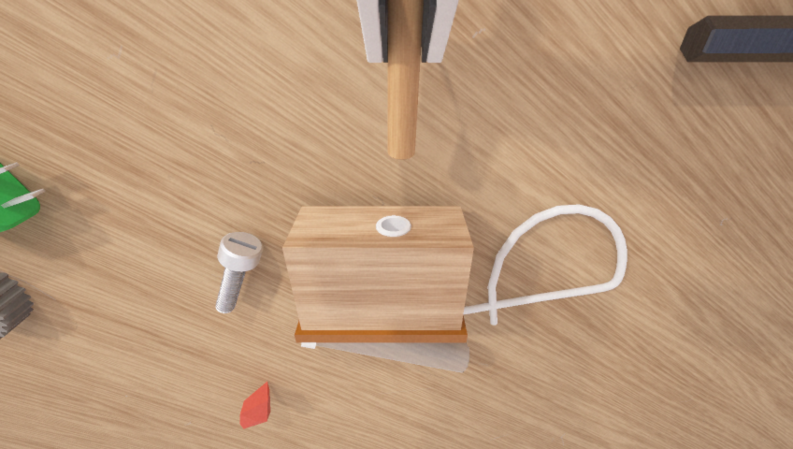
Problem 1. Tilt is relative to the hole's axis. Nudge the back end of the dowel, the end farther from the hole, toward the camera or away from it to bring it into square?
Away from it
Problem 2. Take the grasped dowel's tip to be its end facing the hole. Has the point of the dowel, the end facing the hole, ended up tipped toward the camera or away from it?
Away from it
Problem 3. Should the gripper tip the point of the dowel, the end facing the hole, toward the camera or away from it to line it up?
Toward the camera
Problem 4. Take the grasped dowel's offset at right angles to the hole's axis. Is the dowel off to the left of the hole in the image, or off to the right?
It's off to the right.
